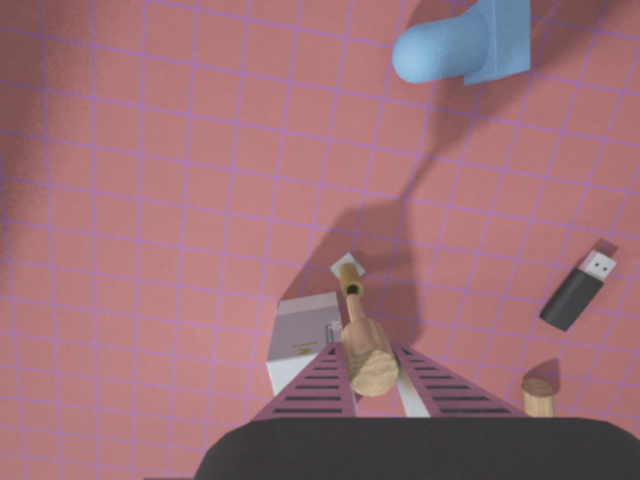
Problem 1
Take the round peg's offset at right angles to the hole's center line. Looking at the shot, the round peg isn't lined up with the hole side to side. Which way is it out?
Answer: Left

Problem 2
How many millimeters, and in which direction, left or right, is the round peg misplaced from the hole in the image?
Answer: 1.0 mm, left

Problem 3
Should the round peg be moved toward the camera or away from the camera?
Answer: toward the camera

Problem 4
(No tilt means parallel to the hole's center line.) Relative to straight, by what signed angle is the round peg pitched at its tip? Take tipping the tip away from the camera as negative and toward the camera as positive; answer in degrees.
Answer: -6°

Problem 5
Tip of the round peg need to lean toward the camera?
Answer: Yes
